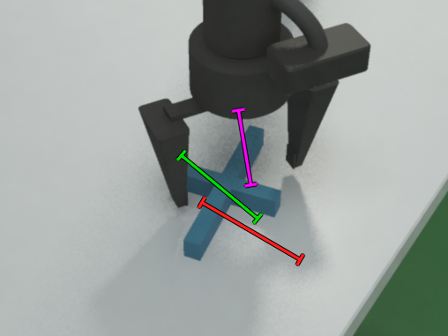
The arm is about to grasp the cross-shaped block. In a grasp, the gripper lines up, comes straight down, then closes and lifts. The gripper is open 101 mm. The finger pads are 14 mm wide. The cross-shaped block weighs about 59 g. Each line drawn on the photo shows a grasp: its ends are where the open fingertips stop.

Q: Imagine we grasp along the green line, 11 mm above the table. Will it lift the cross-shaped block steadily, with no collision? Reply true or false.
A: true
